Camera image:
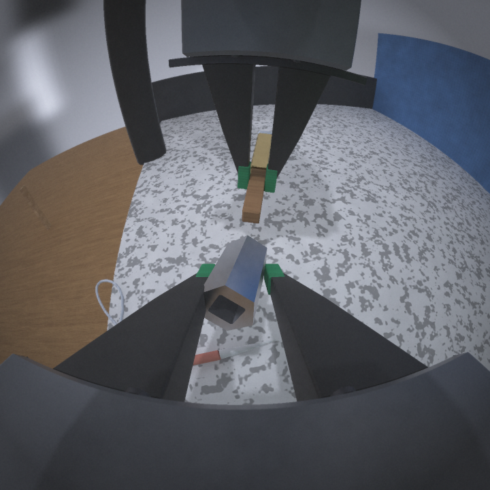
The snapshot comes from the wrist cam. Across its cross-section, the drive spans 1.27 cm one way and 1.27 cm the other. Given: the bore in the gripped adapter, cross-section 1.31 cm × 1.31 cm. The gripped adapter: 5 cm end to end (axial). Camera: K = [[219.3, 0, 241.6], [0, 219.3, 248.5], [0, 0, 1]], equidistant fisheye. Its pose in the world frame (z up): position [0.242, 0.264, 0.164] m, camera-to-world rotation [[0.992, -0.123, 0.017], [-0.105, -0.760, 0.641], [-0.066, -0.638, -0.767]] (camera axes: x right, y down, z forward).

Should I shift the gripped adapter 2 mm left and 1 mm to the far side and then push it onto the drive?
Not yet. Swing the gripped adapter's rear end 6° right and 28° to the far side, pivoting on its leading end. Roll it 24° counterclockwise, as seen from its rear end. Then make that move, and push it straight on.
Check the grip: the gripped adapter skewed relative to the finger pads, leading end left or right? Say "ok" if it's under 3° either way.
right
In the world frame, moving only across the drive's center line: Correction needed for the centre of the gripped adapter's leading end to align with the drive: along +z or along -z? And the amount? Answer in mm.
1 mm -z
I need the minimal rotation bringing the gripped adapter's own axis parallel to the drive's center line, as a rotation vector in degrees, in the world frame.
[28, -8, 1]
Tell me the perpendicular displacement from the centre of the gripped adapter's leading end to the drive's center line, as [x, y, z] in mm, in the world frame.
[-2.1, 0.7, -0.7]
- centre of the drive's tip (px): (250, 217)
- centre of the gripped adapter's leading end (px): (247, 255)
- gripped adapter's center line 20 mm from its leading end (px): (240, 273)
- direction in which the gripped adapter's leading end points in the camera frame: [0.20, -0.46, 0.86]
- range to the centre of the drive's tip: 15.6 cm
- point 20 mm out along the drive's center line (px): (246, 240)
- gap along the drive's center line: 32 mm
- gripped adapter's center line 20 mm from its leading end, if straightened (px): (241, 284)
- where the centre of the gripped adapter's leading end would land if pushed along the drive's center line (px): (253, 217)
